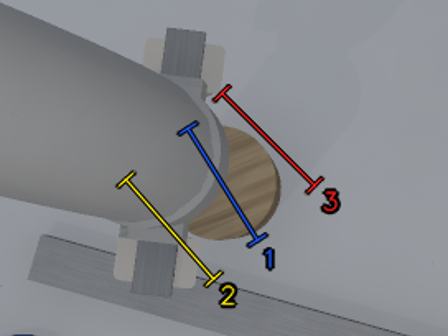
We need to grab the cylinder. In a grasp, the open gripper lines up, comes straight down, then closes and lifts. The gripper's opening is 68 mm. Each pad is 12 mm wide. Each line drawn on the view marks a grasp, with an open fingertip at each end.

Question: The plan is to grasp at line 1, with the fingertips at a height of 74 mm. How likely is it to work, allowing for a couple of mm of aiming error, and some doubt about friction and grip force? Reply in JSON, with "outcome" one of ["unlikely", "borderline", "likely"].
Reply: {"outcome": "likely"}
